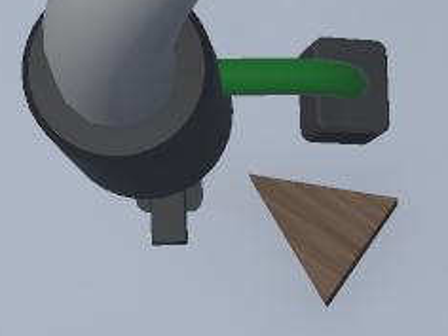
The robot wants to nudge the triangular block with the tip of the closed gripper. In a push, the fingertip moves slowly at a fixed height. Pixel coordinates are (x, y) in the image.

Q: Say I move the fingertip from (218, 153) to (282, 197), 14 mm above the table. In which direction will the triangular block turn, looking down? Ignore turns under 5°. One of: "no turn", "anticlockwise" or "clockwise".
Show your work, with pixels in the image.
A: In the image, it goes mostly right.
The center of mass is at (324, 228).
The push's line passes through the center of mass.
Pushing right, through the center of mass, slides it with almost no turn.
Answer: no turn
